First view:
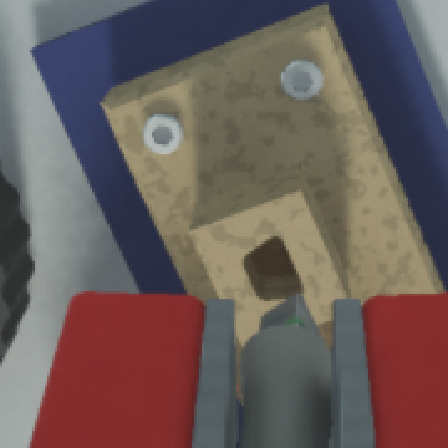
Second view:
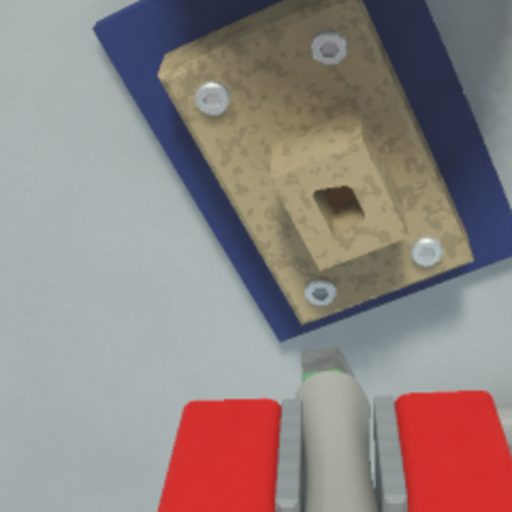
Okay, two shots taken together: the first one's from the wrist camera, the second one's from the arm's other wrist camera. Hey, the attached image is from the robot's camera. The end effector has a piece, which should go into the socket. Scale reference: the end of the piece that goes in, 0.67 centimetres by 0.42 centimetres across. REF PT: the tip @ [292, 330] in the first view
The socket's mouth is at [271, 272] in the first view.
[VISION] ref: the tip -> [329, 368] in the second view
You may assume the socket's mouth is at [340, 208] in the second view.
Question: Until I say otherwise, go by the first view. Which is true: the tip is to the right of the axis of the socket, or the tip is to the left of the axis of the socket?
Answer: right
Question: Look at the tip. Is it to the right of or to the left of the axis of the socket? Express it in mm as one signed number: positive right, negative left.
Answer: 2.0
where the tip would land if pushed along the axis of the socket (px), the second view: [326, 242]
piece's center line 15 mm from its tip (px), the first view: [286, 431]
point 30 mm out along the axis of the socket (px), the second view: [348, 358]
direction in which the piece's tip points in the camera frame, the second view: [-0.03, -0.49, 0.87]
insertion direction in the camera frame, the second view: [0.00, -0.56, 0.83]
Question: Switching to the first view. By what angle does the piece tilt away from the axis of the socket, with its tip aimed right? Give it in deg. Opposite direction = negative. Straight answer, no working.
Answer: 2
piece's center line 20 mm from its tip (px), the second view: [340, 492]
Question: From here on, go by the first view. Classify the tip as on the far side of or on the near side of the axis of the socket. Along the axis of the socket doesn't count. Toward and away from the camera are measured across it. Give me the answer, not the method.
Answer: near side
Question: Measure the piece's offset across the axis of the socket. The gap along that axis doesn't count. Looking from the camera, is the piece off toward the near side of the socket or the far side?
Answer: Near side
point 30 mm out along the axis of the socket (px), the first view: [267, 408]
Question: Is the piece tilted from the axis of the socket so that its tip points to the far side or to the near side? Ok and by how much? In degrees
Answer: near side, 5 degrees
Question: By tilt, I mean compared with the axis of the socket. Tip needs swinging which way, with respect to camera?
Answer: Away from the camera.
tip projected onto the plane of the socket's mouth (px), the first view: [290, 228]
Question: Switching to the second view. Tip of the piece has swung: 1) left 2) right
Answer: 1
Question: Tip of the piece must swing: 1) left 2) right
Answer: 2
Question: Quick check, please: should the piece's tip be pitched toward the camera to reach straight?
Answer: Yes
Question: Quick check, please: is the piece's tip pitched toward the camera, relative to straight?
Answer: No
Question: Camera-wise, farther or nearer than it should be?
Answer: Farther
